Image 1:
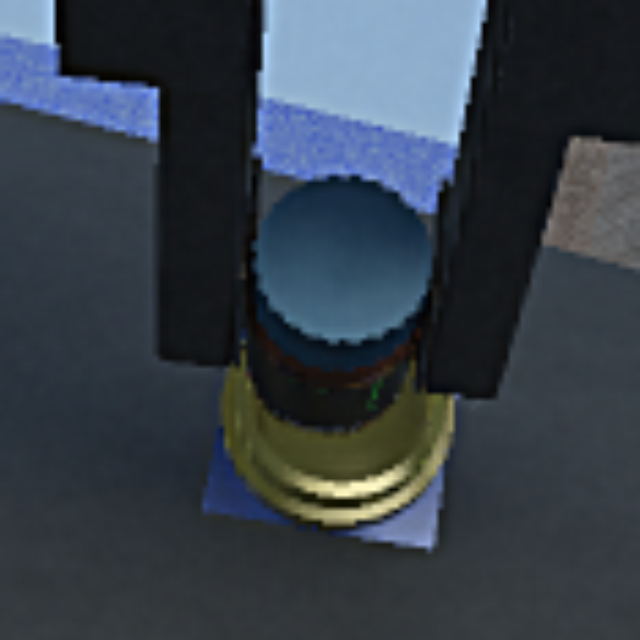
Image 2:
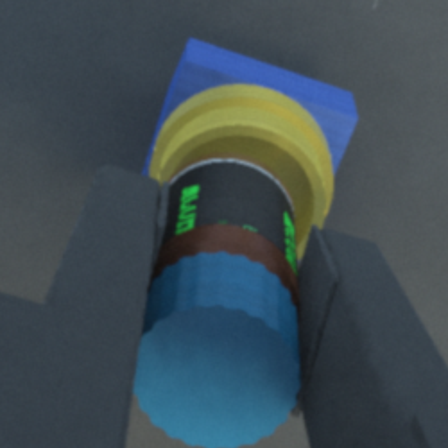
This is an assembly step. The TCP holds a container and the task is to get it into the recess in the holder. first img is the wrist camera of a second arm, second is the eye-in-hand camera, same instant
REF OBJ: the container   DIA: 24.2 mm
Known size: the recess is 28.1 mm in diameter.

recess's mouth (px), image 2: [239, 203]
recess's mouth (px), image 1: [341, 393]
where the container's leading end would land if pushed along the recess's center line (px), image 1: [323, 375]
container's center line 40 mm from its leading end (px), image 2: [215, 362]
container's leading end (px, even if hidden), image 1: [326, 361]
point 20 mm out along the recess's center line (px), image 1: [350, 351]
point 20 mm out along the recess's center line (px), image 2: [237, 266]
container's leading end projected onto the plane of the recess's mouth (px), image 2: [227, 188]

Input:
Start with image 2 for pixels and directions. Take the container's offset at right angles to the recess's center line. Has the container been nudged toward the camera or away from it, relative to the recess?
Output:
Toward it

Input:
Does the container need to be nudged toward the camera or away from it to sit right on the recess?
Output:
Away from it
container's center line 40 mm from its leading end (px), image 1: [342, 265]

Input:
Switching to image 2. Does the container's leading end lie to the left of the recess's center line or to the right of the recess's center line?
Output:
left

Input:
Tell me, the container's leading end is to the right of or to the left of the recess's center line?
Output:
left
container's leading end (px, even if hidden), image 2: [226, 207]
